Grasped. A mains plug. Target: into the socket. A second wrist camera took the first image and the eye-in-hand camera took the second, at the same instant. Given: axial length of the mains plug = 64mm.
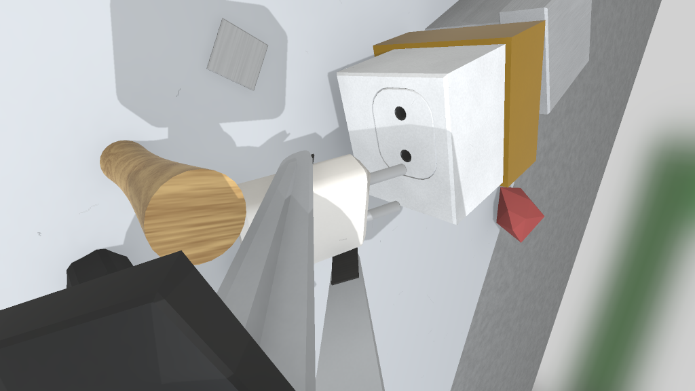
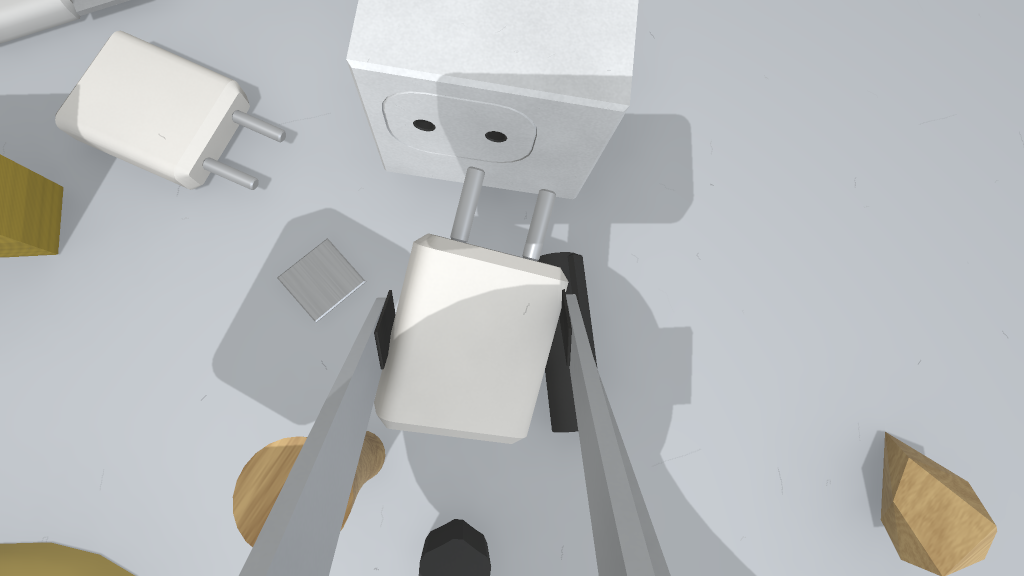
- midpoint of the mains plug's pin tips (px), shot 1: (400, 187)
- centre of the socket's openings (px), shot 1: (403, 135)
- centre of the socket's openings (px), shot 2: (460, 131)
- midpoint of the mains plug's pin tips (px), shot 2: (513, 179)
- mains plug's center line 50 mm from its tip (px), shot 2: (462, 375)
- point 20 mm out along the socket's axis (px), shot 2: (449, 202)
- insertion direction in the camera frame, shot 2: [0.12, -0.97, 0.20]
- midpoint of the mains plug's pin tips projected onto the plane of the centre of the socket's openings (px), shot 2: (520, 123)
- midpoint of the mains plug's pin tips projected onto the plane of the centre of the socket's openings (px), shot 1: (423, 171)
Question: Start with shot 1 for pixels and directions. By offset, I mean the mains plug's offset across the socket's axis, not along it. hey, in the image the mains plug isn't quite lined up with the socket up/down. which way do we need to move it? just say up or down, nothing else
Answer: up
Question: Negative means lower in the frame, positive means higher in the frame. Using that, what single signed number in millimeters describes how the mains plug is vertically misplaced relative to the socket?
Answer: -17 mm
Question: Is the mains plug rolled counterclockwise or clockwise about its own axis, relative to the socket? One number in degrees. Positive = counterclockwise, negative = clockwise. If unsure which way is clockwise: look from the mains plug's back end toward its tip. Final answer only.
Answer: -16
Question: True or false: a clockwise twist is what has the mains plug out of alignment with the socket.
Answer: True
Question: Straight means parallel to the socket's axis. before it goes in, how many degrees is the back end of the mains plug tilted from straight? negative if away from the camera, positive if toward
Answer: -10°
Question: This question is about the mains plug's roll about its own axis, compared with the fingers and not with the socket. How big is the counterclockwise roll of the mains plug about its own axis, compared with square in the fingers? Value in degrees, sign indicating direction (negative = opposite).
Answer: -19
